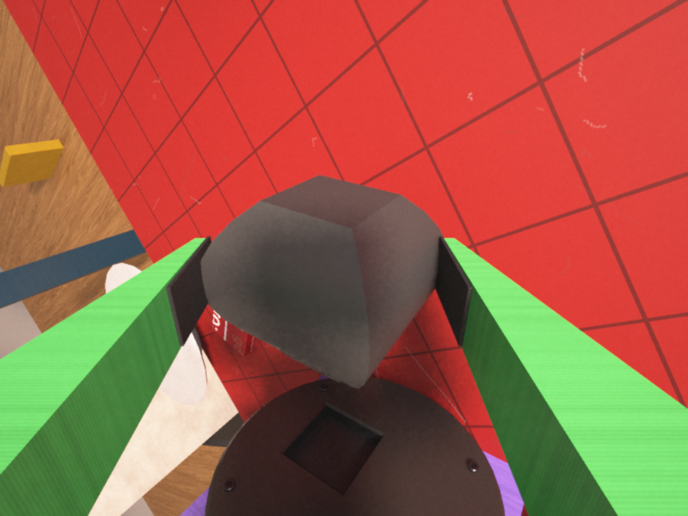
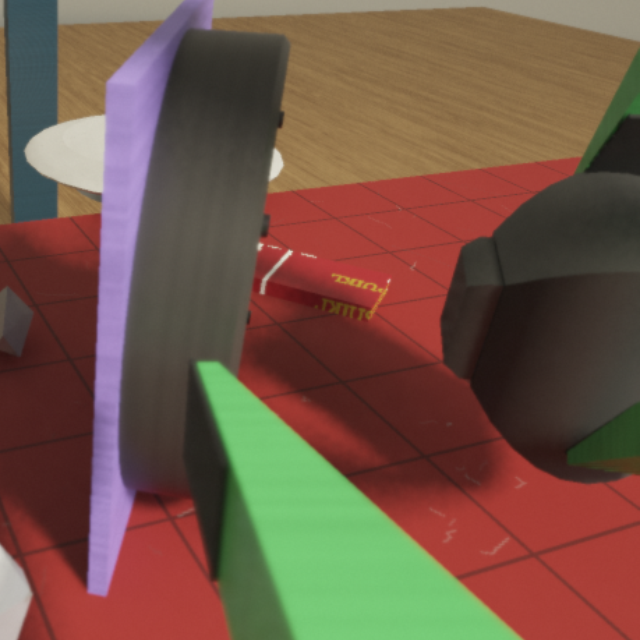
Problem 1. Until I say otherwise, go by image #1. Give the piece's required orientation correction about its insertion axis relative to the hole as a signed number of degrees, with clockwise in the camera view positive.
2°
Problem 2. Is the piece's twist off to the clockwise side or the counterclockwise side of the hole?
counterclockwise
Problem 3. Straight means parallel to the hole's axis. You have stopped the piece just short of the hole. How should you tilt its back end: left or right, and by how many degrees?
Left, 2°
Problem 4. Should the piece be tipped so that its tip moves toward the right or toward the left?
Its tip should move toward the right.
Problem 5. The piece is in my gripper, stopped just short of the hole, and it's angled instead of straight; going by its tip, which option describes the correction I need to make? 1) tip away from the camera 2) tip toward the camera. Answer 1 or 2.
2
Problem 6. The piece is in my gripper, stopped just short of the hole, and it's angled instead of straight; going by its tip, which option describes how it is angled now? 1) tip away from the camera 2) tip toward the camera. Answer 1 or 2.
1
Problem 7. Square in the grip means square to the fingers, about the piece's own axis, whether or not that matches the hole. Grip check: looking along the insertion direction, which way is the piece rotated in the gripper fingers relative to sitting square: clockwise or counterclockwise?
Clockwise
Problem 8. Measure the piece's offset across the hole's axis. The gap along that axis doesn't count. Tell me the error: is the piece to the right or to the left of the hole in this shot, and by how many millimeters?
To the left, 0.8 millimeters
